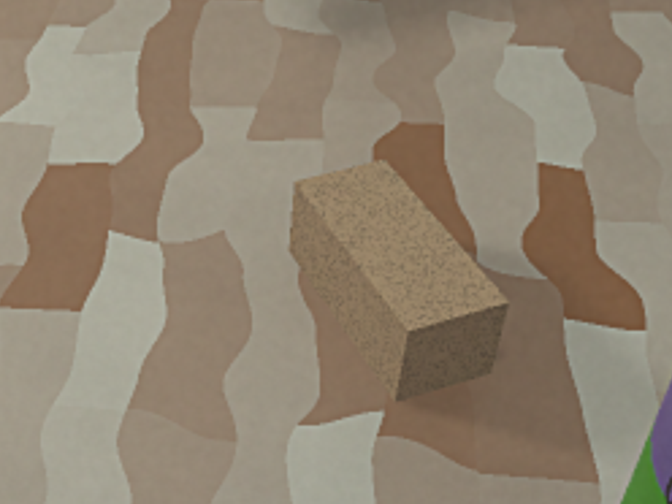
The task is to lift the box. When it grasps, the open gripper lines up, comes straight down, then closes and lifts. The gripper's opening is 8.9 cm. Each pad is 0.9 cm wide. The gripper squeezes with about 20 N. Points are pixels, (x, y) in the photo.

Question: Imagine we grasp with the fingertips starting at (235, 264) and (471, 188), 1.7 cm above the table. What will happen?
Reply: It's held firmly, and lifts cleanly.
